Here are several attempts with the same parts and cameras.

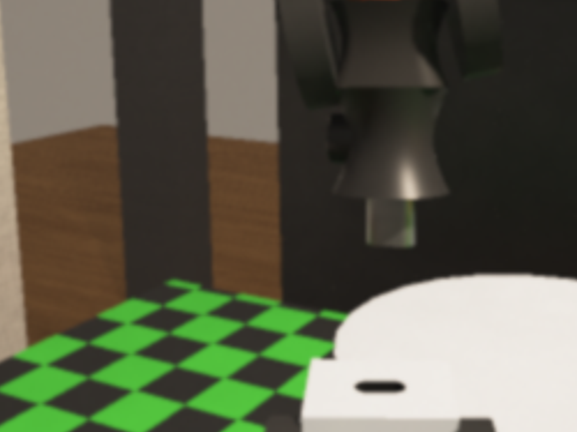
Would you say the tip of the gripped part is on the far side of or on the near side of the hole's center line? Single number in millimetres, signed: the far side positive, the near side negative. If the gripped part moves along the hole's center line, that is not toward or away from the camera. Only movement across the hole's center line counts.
1.8
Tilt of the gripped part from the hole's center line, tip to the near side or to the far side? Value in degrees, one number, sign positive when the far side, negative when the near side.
-8
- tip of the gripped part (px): (390, 244)
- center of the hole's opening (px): (380, 386)
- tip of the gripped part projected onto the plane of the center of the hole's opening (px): (390, 380)
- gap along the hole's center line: 19.7 mm

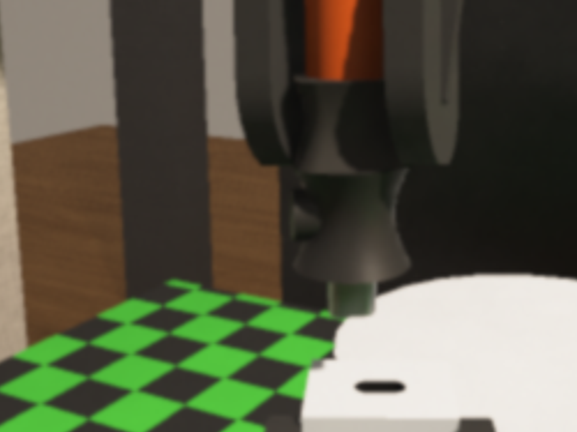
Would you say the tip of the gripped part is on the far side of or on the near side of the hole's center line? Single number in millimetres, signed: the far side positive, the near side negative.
0.8
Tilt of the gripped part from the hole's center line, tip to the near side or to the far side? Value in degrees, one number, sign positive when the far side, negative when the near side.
0
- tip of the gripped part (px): (352, 313)
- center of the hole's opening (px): (380, 386)
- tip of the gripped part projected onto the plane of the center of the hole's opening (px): (352, 384)
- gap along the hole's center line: 10.3 mm

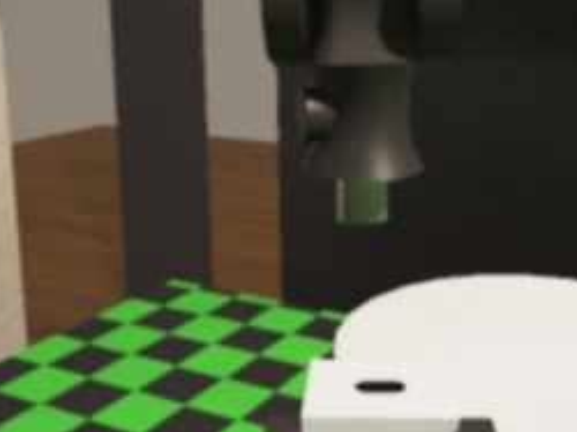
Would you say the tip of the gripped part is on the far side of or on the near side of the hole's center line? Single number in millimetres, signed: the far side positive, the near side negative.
-1.1
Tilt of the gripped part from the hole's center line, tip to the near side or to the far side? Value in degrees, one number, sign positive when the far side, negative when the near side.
0
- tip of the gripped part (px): (362, 220)
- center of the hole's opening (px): (380, 386)
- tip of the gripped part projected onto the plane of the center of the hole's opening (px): (363, 390)
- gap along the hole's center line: 24.0 mm

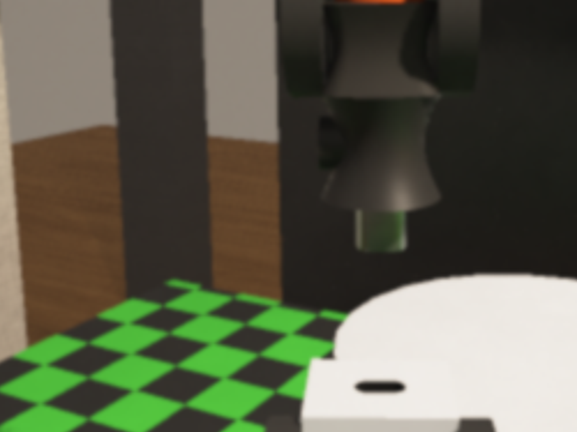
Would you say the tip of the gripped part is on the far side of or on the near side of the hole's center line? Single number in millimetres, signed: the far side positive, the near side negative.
0.2
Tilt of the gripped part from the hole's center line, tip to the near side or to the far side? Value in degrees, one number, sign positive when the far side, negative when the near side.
0
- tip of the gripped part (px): (381, 247)
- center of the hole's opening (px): (380, 386)
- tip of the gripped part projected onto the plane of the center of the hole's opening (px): (380, 386)
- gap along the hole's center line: 19.8 mm

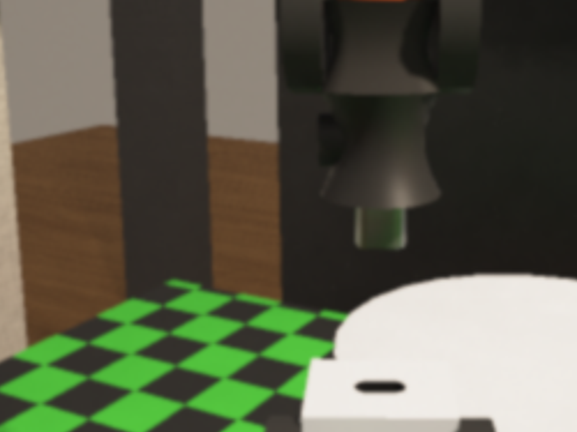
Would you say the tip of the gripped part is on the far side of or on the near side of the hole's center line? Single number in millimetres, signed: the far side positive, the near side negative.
0.0
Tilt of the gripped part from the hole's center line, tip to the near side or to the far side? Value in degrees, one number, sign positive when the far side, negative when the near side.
0
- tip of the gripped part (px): (380, 244)
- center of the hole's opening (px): (380, 386)
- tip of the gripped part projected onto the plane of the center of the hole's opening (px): (380, 386)
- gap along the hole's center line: 20.3 mm

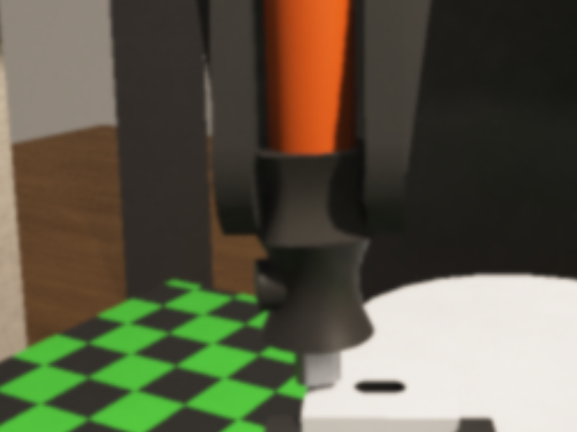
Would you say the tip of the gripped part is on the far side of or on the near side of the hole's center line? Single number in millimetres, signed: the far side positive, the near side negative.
0.0
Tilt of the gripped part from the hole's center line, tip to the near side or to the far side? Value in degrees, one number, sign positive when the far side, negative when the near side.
-1
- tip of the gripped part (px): (318, 380)
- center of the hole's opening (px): (380, 386)
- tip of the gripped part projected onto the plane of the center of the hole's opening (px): (318, 387)
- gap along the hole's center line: 1.1 mm
